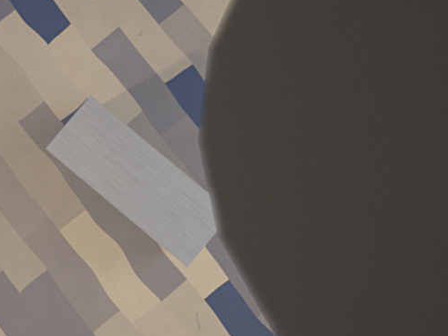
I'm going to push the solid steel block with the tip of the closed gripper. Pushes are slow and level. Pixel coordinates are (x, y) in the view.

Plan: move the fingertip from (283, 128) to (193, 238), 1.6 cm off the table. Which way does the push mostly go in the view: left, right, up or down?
down

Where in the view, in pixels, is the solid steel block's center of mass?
(140, 178)

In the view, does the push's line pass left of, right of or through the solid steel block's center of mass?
Right of it

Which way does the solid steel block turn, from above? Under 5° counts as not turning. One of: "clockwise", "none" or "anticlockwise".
clockwise
